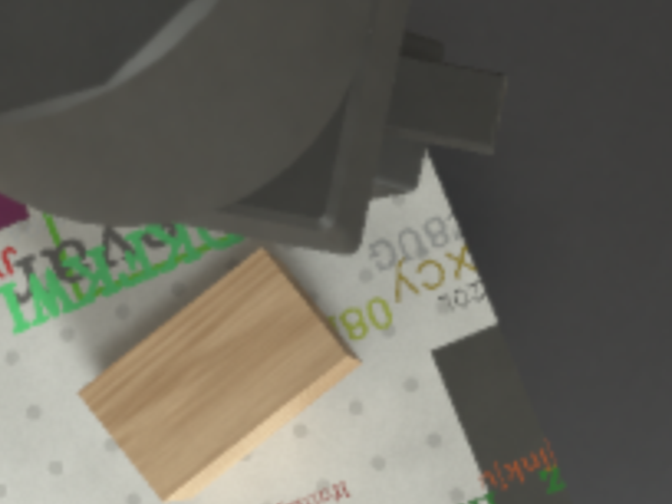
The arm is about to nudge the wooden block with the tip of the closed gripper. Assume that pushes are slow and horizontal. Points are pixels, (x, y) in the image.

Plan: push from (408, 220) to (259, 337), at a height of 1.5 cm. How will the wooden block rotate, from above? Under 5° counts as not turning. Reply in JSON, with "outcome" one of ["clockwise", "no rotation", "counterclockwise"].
{"outcome": "no rotation"}
